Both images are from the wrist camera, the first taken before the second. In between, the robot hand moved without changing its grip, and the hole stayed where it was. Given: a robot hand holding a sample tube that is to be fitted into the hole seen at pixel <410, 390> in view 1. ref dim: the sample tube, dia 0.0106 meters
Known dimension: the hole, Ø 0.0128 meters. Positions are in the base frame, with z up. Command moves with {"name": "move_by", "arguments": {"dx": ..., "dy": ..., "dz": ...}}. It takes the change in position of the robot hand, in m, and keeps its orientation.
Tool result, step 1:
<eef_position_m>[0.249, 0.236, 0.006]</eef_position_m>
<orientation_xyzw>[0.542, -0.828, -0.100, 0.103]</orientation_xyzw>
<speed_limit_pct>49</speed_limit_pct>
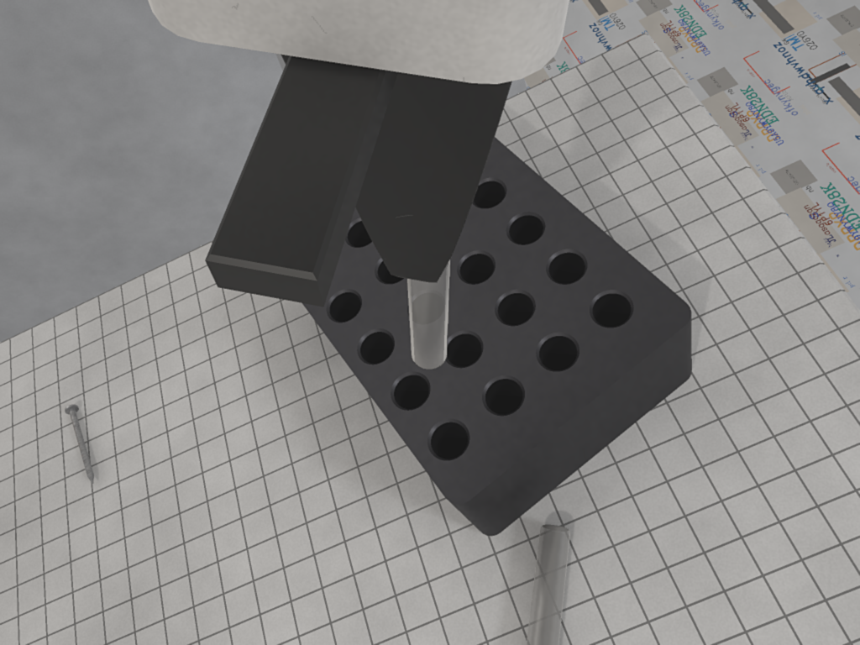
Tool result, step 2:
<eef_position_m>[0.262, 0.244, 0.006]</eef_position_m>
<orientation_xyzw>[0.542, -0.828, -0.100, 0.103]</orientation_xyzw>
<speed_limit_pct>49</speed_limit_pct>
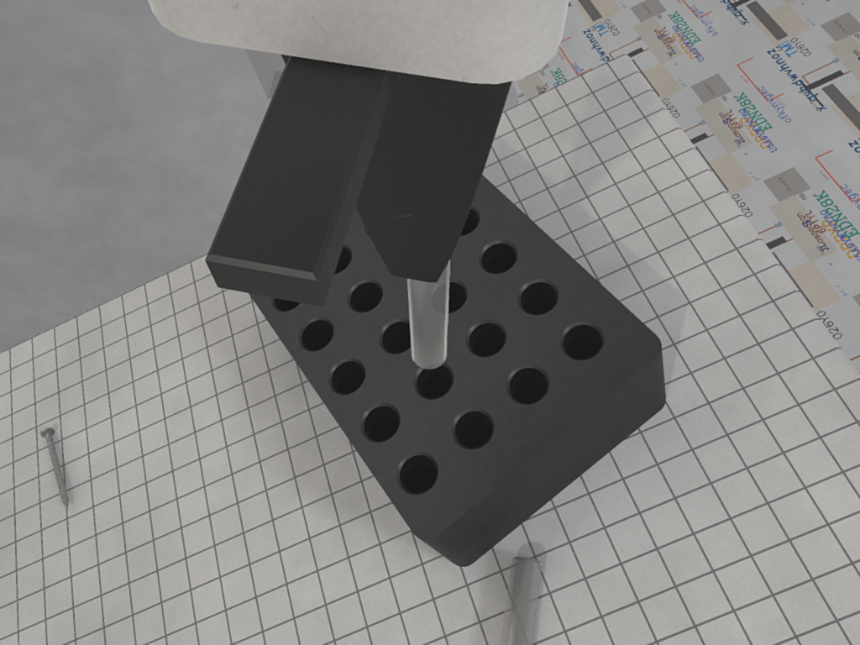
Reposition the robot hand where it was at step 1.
{"name": "move_by", "arguments": {"dx": -0.013, "dy": -0.008, "dz": 0.000}}
